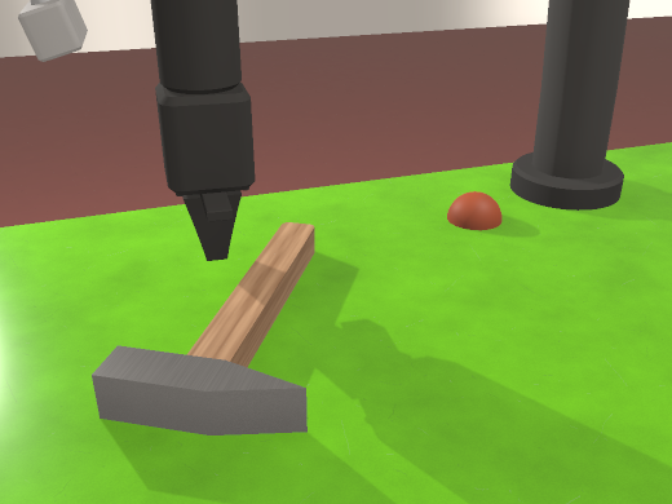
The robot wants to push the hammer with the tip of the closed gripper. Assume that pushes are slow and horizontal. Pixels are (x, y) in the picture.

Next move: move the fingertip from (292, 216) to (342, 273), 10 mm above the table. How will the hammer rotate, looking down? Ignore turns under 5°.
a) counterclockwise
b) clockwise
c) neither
b
